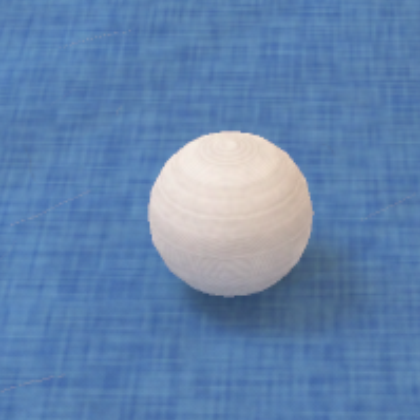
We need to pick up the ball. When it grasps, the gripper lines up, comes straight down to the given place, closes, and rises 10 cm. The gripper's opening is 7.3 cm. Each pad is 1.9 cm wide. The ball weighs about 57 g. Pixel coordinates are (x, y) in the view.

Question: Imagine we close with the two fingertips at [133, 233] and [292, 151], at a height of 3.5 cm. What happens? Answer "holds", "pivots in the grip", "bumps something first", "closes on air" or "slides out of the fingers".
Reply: holds
